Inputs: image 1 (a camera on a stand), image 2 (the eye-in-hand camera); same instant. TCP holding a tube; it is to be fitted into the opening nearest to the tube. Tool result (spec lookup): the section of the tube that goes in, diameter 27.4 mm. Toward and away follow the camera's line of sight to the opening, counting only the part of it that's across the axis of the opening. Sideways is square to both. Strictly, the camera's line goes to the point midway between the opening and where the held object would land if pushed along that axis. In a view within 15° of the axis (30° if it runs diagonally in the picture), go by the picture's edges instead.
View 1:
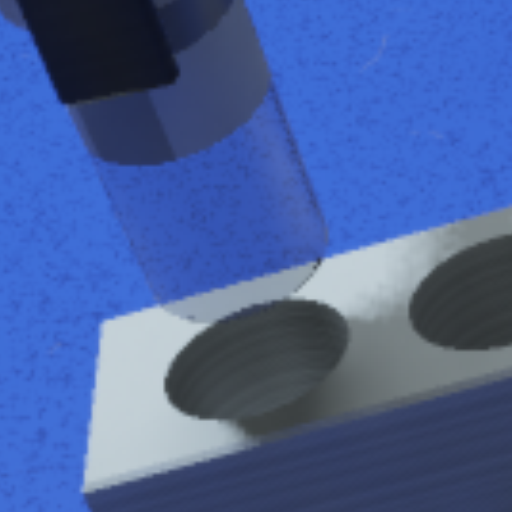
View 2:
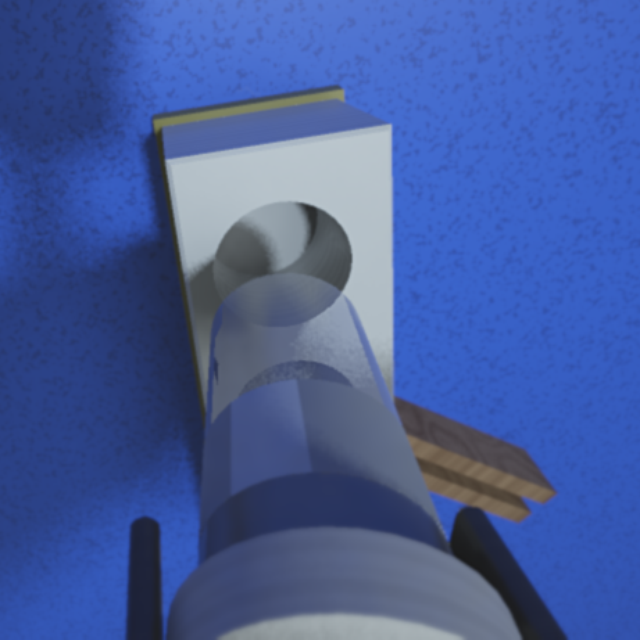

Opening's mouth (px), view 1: (256, 357)
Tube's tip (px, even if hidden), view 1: (240, 261)
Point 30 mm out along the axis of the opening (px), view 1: (190, 194)
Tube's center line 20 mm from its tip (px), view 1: (197, 155)
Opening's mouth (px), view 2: (282, 267)
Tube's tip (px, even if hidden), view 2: (284, 335)
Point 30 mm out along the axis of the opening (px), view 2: (323, 345)
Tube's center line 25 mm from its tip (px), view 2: (300, 435)
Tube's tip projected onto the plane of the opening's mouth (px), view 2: (264, 286)
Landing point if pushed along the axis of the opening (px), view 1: (282, 366)
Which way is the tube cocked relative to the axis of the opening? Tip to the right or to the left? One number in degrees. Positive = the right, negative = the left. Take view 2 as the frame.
7.7
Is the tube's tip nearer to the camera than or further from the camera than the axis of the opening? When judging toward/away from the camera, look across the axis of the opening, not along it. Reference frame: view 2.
Further
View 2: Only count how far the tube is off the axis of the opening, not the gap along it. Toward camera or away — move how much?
2.7 mm toward the camera.
